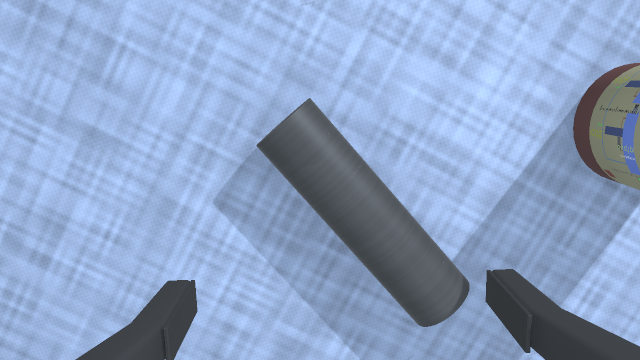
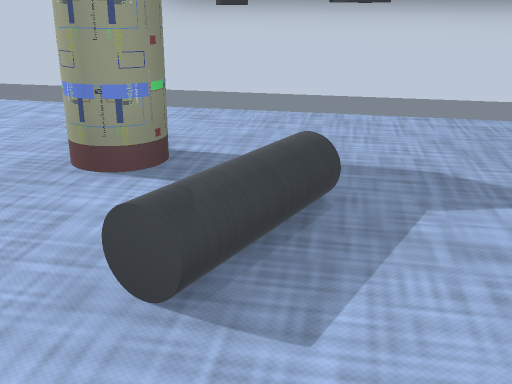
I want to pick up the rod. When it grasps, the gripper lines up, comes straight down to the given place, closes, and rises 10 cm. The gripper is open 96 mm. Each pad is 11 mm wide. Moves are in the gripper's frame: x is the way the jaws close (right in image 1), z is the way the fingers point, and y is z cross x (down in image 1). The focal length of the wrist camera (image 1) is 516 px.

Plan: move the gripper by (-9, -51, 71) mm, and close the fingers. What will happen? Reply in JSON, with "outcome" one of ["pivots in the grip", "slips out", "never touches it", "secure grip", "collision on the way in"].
{"outcome": "slips out"}

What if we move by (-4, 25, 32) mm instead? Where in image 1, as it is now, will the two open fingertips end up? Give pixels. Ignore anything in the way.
(208, 320) and (446, 312)

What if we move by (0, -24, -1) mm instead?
(190, 225) and (489, 215)

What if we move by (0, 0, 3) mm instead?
(198, 291) and (482, 282)

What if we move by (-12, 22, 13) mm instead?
(176, 339) and (439, 330)

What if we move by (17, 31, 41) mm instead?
(263, 323) and (491, 315)

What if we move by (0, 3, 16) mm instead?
(206, 284) and (471, 275)

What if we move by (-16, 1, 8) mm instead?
(154, 289) and (431, 280)
